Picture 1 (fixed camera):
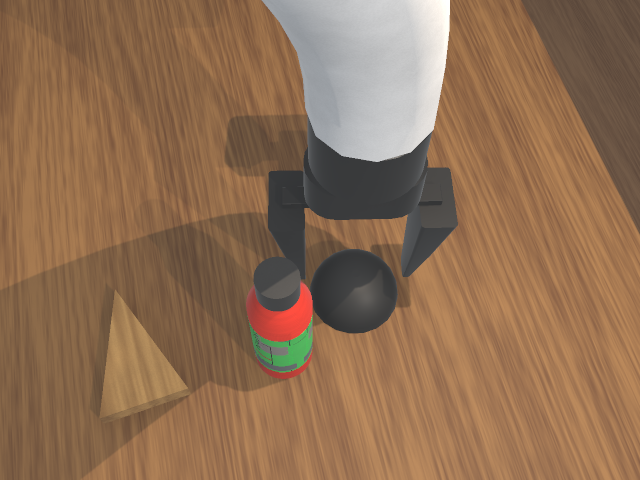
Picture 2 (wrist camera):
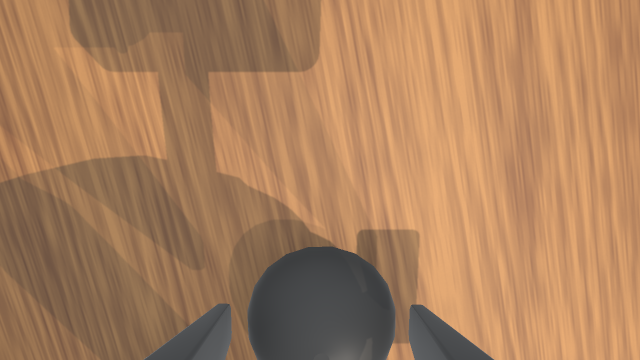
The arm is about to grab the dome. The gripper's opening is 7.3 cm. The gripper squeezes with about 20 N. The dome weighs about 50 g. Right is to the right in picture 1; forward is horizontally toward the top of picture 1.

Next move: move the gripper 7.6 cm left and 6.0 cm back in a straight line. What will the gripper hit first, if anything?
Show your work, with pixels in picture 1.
Path of the gripper's tip: (353, 269) to (249, 343)
Height above the table: 2.2 cm to 2.2 cm
After 1.2 cm, a finger hits the dome at (390, 283).
Answer: The dome
